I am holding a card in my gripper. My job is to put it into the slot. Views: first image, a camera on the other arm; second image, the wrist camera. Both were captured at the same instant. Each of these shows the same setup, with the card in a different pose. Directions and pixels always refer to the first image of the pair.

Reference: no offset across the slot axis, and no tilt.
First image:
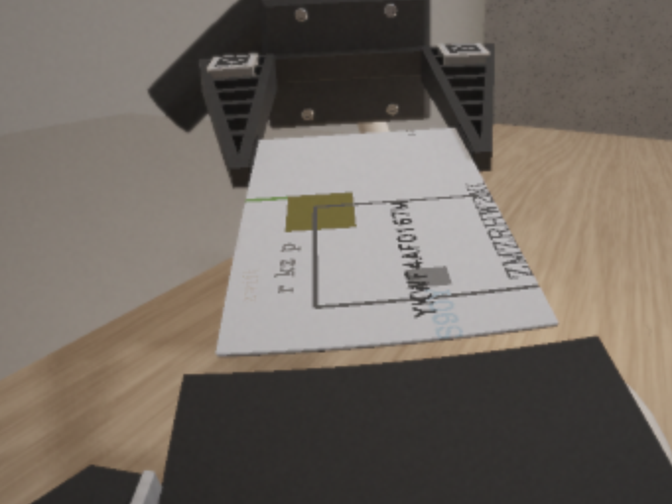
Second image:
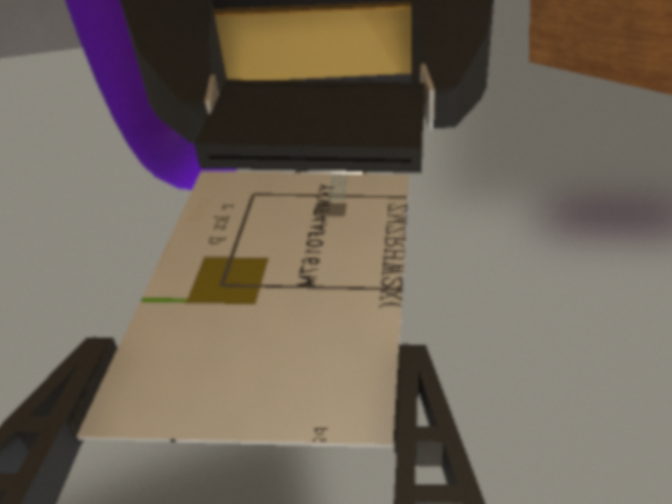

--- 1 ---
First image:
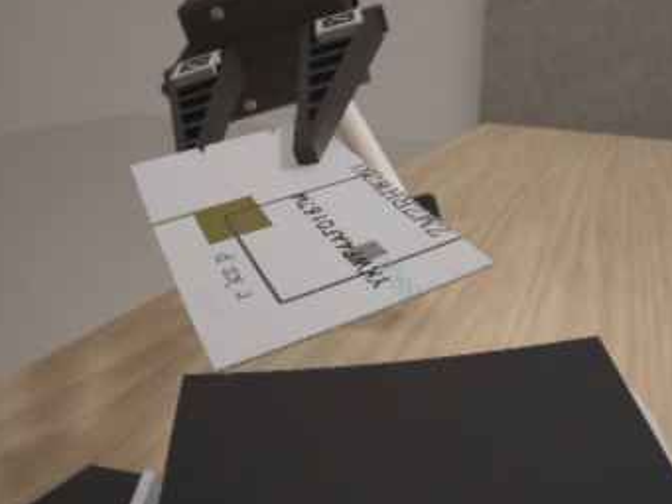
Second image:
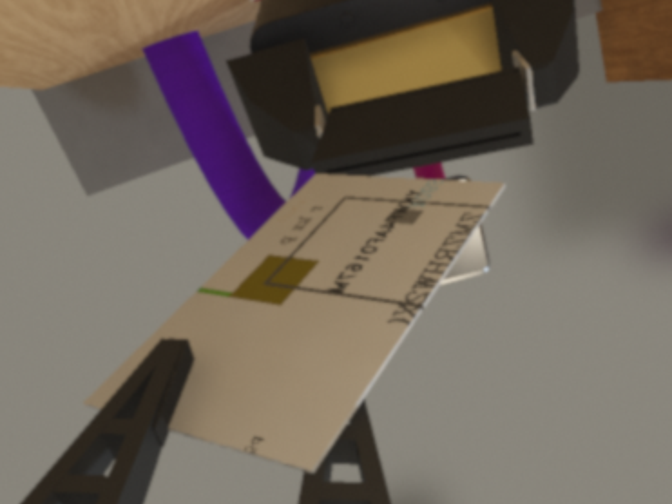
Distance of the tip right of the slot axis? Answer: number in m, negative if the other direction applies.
-0.0031

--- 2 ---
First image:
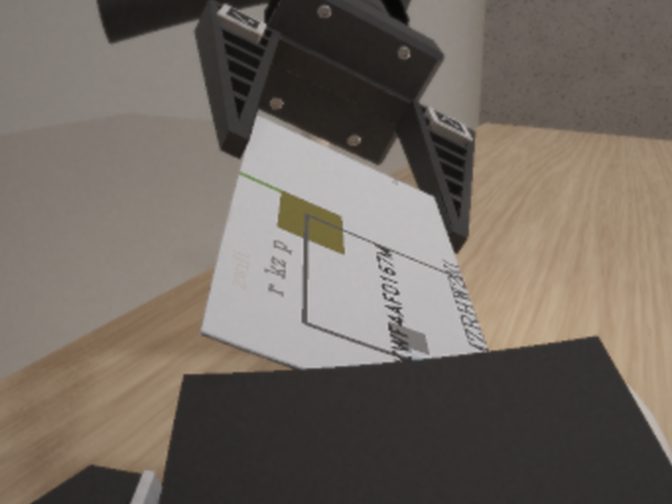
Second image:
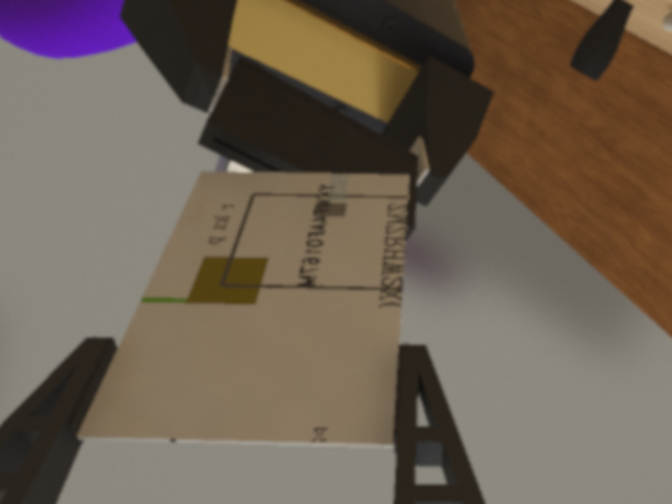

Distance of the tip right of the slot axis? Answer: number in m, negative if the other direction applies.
-0.0036

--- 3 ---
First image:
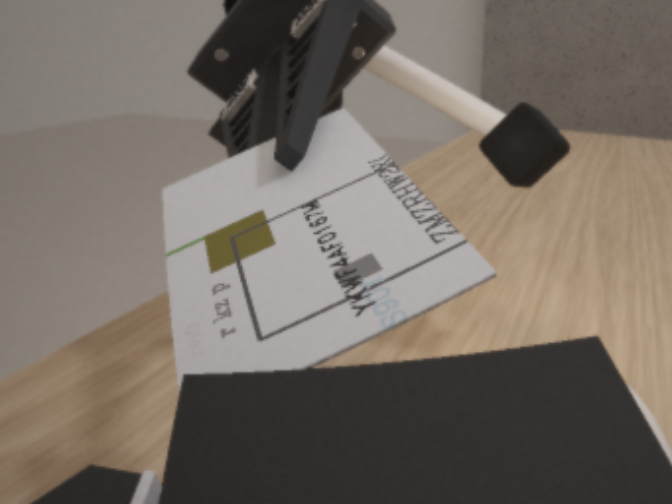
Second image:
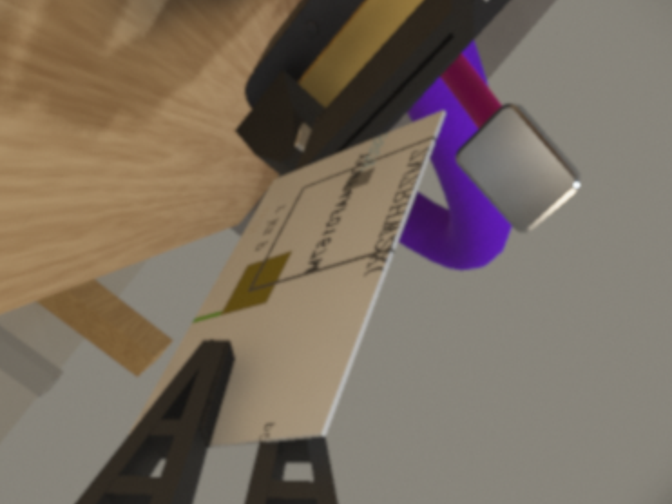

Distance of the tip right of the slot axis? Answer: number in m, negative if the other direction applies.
-0.0075
